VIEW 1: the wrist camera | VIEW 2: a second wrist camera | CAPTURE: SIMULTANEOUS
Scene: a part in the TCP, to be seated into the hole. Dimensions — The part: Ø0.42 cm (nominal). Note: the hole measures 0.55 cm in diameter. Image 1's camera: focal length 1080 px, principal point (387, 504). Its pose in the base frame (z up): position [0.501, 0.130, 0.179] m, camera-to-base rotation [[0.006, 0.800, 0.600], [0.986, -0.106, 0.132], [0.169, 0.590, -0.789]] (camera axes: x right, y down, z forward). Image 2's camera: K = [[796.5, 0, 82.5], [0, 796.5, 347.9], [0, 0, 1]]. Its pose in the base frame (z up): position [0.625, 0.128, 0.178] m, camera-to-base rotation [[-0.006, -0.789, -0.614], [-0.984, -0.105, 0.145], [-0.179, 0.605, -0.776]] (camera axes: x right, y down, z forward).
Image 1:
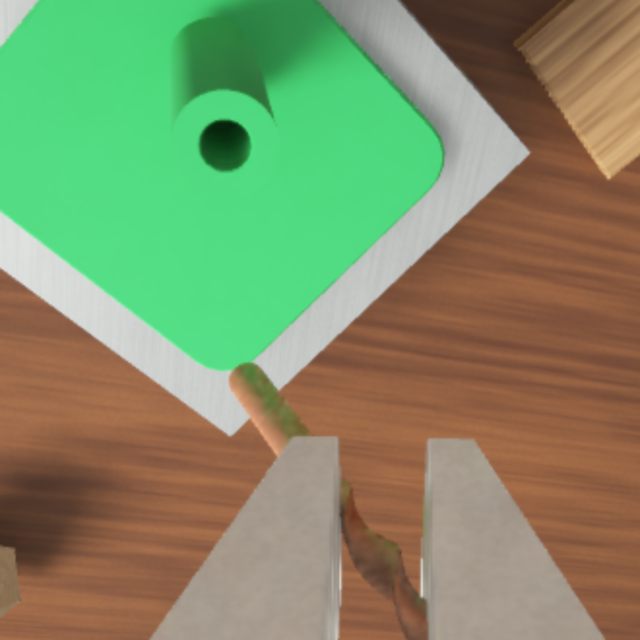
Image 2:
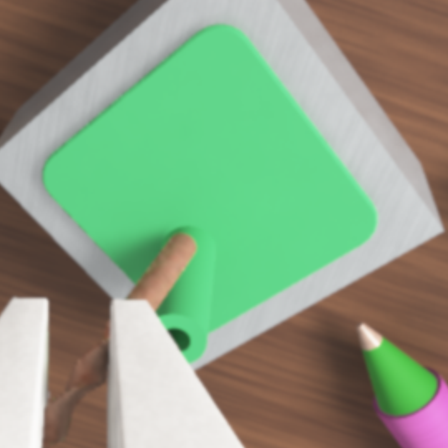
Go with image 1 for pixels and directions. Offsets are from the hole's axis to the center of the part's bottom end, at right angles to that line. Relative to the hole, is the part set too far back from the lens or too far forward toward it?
Too far back from the lens, 23.8 mm.

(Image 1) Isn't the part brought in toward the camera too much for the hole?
No

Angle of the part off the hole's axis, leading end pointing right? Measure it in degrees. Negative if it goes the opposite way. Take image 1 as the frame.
-15

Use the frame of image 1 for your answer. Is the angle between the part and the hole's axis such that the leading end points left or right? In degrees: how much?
Left, 15°
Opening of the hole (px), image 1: (225, 145)
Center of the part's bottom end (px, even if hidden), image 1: (245, 377)
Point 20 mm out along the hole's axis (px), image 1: (237, 218)
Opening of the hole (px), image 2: (174, 340)
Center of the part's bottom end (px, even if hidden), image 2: (183, 244)
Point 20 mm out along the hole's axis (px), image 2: (163, 416)
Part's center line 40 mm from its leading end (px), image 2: (65, 407)
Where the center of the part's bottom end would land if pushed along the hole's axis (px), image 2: (187, 221)
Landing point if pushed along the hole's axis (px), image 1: (241, 347)

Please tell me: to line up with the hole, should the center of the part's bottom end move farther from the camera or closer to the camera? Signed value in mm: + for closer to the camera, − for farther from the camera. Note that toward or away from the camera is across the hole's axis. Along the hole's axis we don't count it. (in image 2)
-23.9
